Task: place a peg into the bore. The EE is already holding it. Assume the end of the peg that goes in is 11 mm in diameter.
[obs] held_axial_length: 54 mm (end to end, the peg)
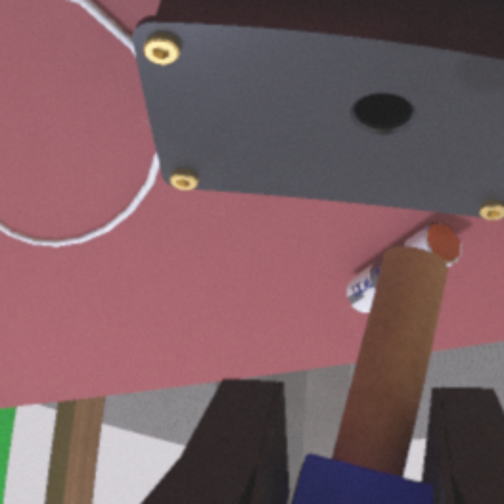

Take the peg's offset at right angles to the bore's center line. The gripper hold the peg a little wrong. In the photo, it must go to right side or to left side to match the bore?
Left side

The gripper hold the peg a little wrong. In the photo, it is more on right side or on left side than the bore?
Right side

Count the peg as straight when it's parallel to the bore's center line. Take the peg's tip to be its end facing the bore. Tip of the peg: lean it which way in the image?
Left

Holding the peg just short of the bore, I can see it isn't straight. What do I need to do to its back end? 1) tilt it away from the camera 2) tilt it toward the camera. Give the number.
1

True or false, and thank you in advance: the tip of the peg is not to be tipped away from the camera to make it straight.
True
